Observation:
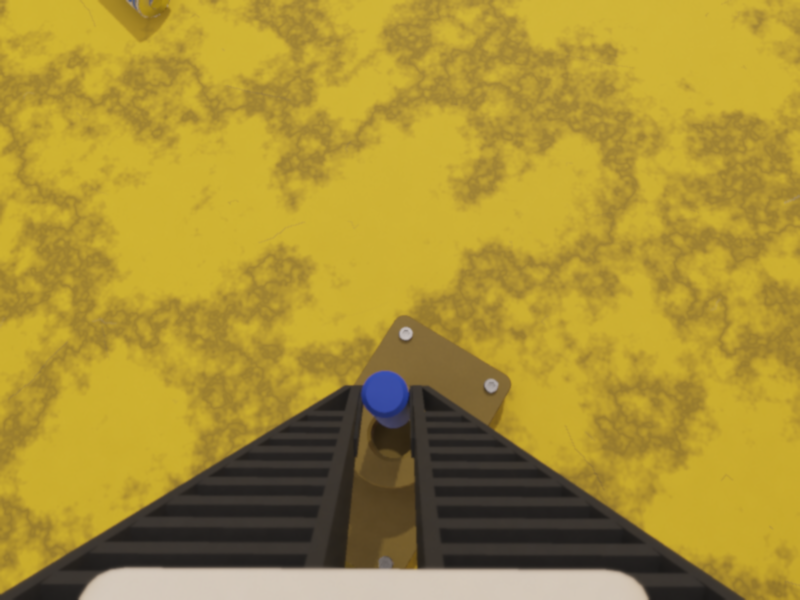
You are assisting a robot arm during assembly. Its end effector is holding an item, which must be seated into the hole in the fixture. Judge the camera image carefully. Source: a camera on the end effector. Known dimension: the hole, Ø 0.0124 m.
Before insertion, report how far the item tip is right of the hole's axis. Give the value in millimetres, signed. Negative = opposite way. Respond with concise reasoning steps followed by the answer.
Tip at [393, 408], hole at [392, 434]
Gap along the axis ≈ 10.4 mm
Pushed straight in, it lands at [395, 411]
Its miss has a component of 2.2 px right
Scale that way ≈ 3.63 px/mm
Offset = 2.2 / 3.63 = 0.6 mm
So: 0.6
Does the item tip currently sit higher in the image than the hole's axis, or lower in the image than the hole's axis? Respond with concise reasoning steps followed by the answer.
Tip at [393, 408], hole at [392, 434]
Gap along the axis ≈ 10.4 mm
Pushed straight in, it lands at [395, 411]
Its miss has a component of 23.2 px up in the image
Scale that way ≈ 3.7 px/mm
Offset = 23.2 / 3.7 = 6.3 mm
So: higher
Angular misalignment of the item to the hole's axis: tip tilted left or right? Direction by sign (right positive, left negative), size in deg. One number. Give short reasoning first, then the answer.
Tip at [393, 408]
30 mm back along its center line: [385, 395]
If it were straight, that would be at [388, 398]
The difference has a component of 2.3 px left
At about 4.62 px/mm, that's 2.3 / 4.62 = 0.5 mm
Its back end leans asin(0.5 / 30) = 1° that way, so its tip points right
So: 1
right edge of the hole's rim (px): [415, 434]
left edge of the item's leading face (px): [378, 408]
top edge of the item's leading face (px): [393, 393]
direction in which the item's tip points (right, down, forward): [0.05, 0.26, 0.97]
